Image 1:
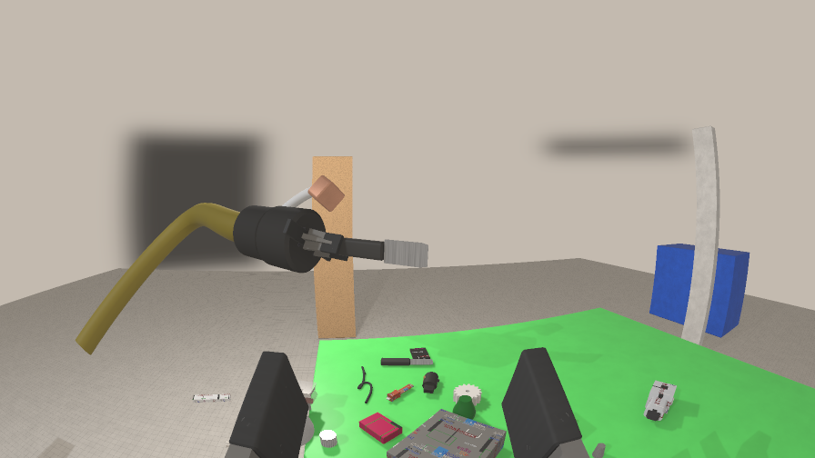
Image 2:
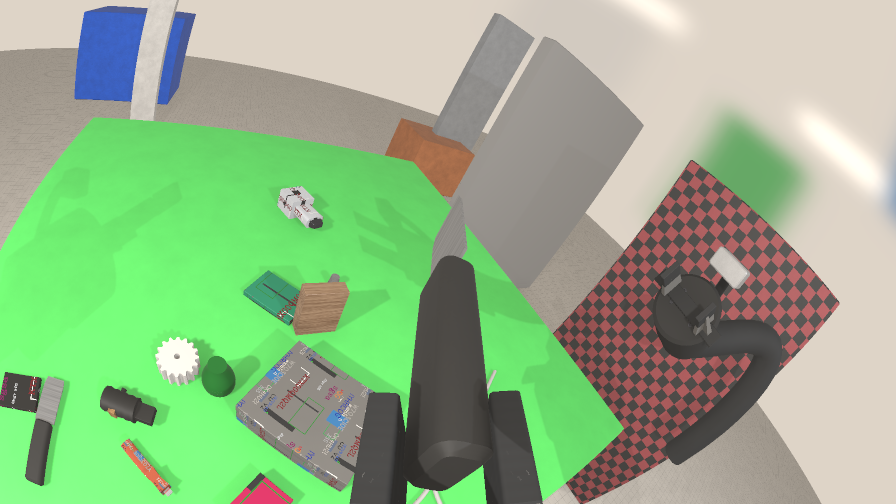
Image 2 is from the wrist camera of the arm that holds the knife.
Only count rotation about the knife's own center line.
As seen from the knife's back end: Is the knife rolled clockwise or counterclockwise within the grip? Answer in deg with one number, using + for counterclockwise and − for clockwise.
-27
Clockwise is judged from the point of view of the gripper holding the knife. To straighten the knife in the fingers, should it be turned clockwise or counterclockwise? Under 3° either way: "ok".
counterclockwise
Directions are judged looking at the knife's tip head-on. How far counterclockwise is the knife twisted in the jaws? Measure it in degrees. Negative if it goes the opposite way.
27
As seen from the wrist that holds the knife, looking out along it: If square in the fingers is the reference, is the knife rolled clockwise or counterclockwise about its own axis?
clockwise
